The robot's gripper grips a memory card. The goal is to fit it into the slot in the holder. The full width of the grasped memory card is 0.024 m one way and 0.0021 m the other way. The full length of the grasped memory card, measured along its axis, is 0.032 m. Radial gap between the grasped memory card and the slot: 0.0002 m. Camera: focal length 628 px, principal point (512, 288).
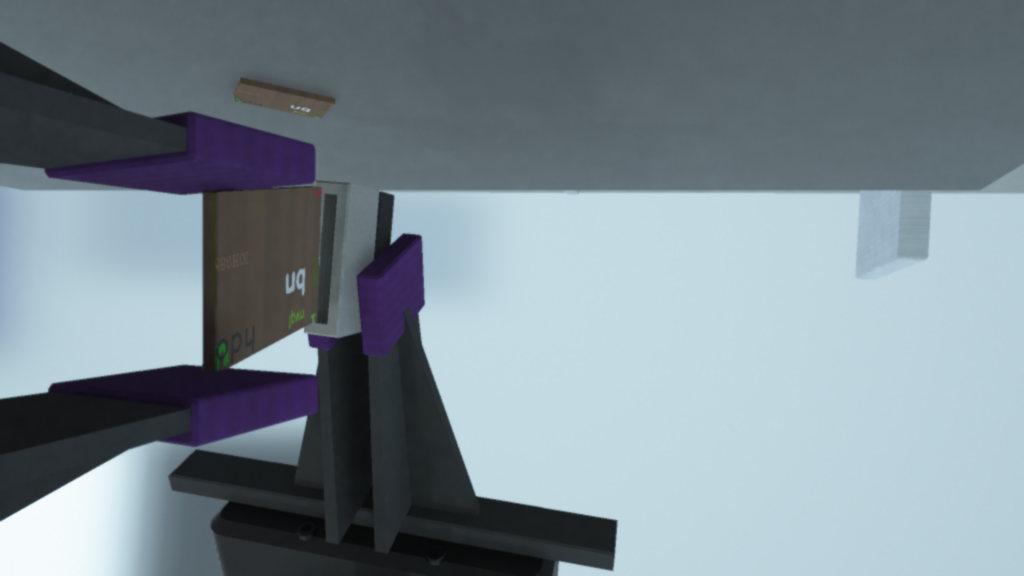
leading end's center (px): (314, 254)
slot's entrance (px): (326, 259)
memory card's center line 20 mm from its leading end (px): (256, 271)
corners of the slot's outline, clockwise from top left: (324, 193), (337, 194), (327, 324), (314, 322)
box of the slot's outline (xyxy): [314, 193, 337, 324]
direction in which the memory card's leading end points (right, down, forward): [0.11, -0.18, 0.98]
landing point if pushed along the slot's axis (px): (328, 254)
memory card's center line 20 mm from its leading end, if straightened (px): (247, 253)
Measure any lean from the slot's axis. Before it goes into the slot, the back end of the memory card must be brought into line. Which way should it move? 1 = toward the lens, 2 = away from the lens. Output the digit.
2
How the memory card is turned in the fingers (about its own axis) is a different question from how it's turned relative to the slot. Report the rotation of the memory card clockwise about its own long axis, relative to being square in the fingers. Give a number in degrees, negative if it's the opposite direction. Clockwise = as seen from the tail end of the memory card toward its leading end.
7
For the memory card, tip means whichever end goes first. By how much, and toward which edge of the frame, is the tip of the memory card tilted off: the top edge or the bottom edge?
8° toward the top edge
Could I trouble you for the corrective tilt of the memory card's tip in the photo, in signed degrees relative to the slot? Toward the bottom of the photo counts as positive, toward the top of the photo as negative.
+8°
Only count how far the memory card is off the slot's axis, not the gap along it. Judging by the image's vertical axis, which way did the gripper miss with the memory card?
Up
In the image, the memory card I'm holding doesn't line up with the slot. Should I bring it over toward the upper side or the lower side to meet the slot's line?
lower
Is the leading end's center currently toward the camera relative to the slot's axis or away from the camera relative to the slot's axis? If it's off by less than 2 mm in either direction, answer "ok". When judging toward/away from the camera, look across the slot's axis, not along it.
ok
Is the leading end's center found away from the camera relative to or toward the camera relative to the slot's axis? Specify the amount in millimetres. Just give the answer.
toward, 0.6 mm
